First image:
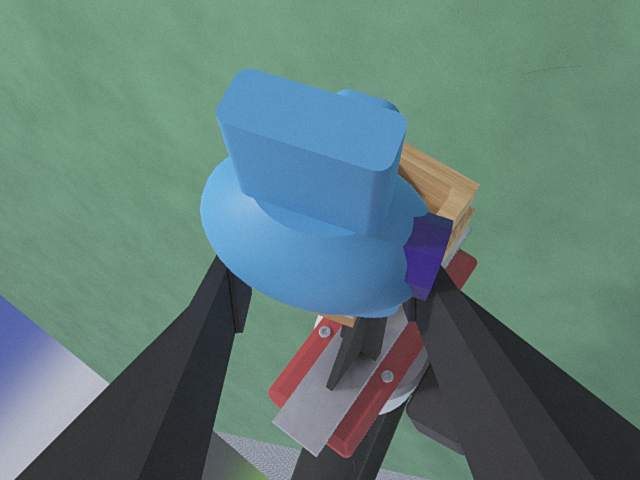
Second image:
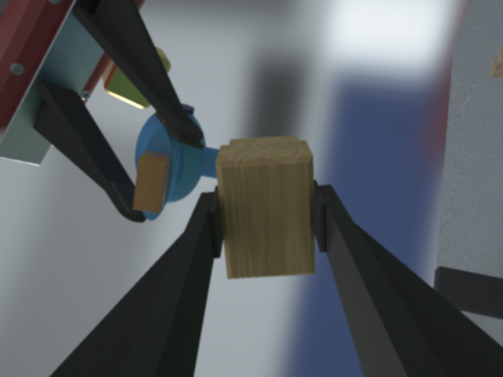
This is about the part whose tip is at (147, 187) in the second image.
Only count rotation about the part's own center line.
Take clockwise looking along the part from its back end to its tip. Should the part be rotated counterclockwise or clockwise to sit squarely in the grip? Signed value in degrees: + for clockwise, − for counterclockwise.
-24.5

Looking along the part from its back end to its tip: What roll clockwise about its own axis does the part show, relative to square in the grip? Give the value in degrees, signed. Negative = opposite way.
24.5

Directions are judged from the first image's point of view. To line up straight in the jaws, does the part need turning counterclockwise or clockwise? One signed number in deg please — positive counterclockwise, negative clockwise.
24.5

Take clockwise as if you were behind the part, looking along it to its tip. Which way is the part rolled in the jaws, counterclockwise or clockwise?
Clockwise
